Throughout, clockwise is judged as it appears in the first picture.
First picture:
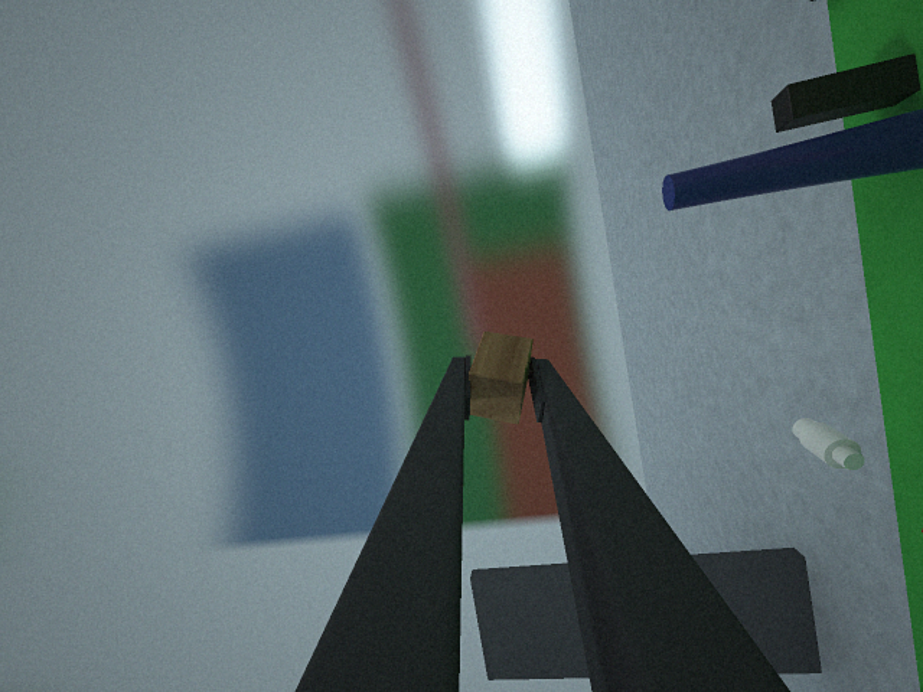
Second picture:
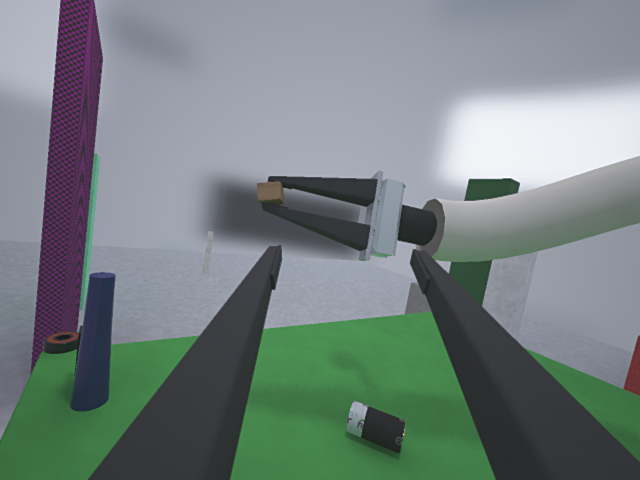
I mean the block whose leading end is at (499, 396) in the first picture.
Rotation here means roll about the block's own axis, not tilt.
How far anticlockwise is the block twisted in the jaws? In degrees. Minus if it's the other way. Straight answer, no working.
-13.8
